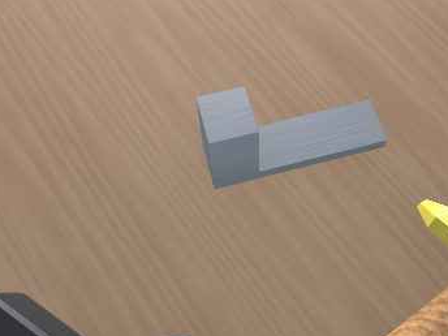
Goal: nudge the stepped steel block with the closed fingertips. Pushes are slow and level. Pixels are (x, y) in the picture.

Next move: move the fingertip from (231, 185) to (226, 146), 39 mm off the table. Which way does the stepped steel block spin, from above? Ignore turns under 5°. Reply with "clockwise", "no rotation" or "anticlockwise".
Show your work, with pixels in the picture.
In the picture, it goes mostly up.
The center of mass is at (256, 139). Projected to the push's height, it's at (256, 129).
The push's line passes left of the center of mass.
Pushing up, left of the center of mass, turns it clockwise.
Answer: clockwise
